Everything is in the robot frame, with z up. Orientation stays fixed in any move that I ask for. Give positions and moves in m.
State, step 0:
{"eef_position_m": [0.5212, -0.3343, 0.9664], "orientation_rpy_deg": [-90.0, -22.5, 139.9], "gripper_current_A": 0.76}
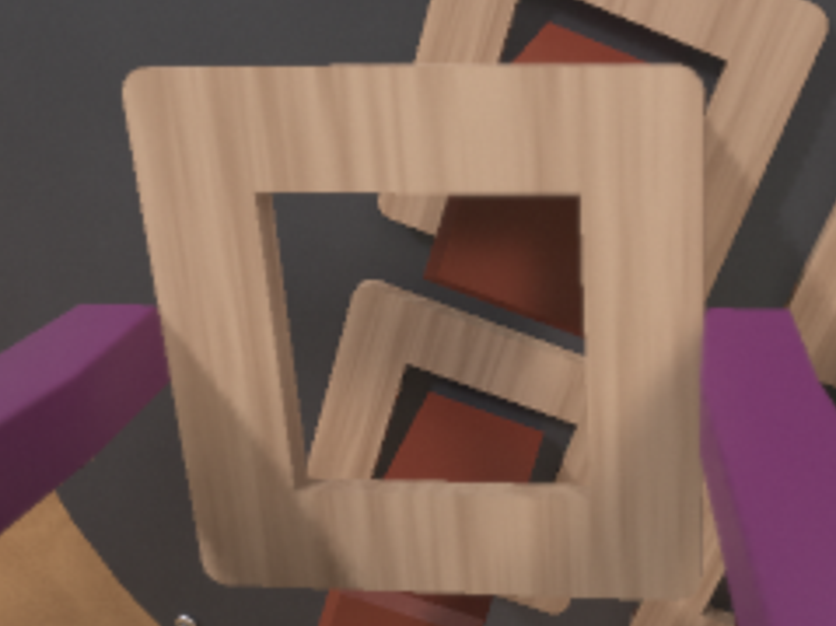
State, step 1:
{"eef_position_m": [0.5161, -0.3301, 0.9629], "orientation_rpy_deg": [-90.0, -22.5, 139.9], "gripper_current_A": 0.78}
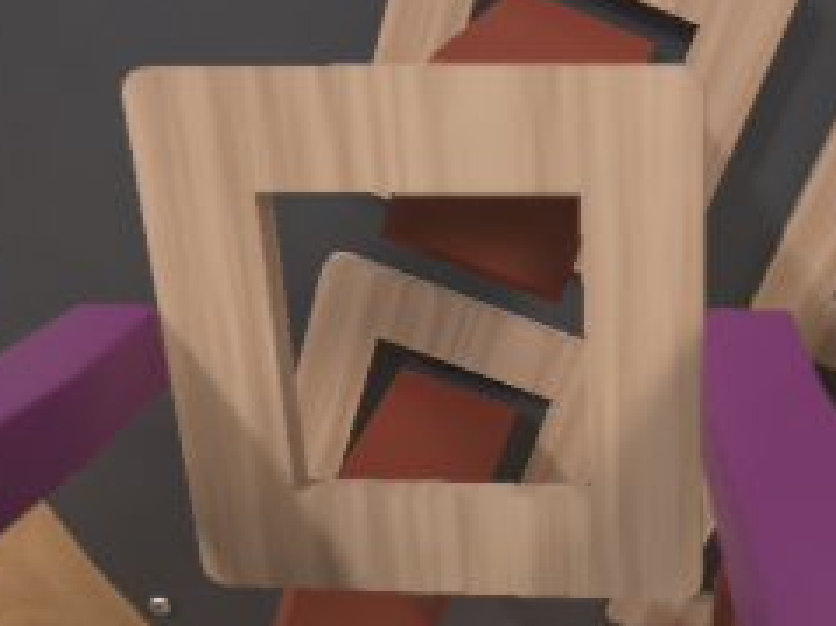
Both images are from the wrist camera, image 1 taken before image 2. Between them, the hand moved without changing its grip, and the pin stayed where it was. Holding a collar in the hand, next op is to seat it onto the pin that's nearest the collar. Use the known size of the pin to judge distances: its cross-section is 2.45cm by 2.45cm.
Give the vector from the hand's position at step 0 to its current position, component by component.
[-0.0051, 0.0042, -0.0035]

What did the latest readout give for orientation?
[-90.0, -22.5, 139.9]

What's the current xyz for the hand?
[0.5161, -0.3301, 0.9629]
